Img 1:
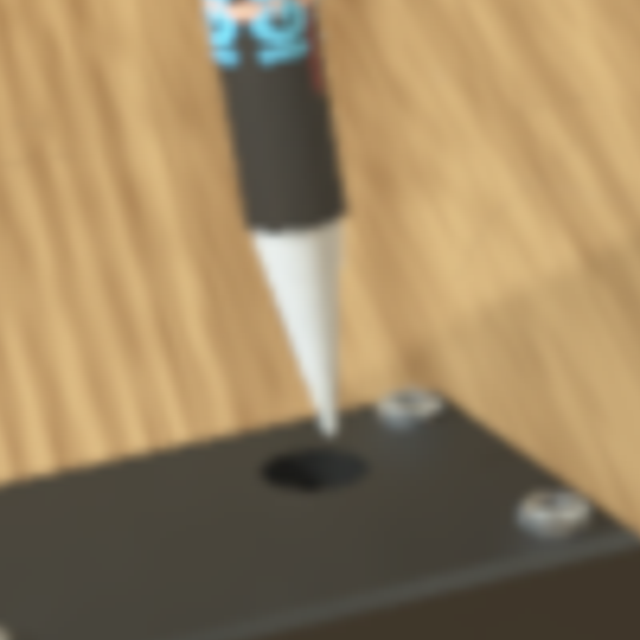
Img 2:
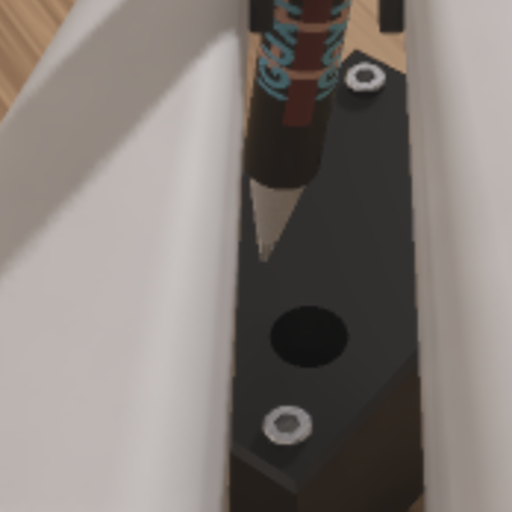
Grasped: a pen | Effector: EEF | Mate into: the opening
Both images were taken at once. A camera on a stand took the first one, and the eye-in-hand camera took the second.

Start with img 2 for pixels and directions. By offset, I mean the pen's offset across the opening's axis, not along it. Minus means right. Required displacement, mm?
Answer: -5 mm
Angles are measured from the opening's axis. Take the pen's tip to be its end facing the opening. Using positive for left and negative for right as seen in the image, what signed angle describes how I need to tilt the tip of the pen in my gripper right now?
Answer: -7°
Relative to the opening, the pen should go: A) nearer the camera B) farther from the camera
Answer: A
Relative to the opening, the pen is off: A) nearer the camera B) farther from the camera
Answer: B
